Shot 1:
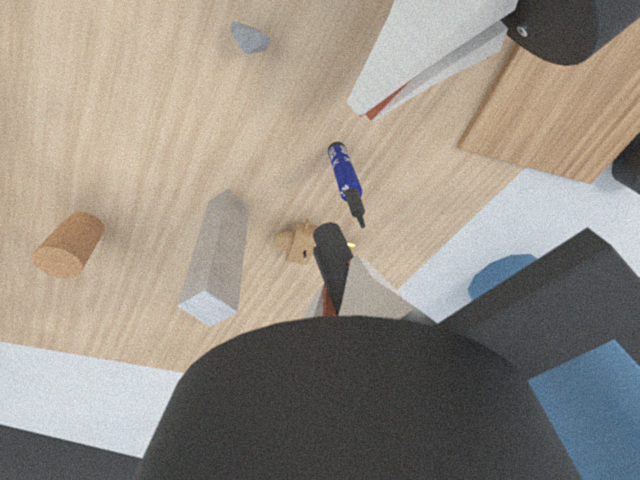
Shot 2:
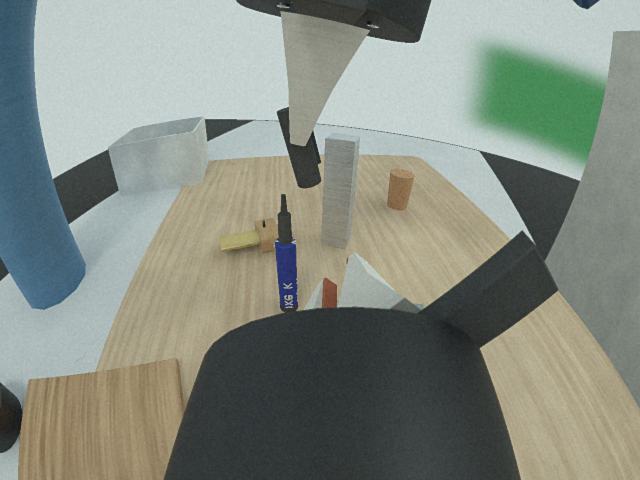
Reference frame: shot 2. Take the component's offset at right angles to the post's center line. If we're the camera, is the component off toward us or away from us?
away from us
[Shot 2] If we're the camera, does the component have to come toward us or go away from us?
toward us
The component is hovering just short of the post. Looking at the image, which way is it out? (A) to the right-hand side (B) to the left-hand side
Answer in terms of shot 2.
A
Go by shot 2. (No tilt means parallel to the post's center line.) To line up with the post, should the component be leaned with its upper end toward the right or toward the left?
Its upper end should be leaned toward the right.
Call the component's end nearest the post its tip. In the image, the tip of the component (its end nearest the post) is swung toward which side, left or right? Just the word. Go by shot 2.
right
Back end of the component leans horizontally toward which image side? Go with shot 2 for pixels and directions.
Left
